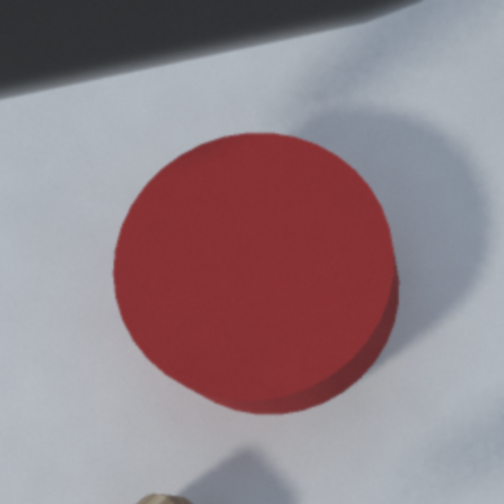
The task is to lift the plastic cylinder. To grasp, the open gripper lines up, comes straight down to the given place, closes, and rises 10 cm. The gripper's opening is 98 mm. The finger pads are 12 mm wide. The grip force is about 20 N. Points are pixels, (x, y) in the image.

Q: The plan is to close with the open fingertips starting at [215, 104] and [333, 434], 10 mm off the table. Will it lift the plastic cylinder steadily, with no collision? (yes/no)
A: yes
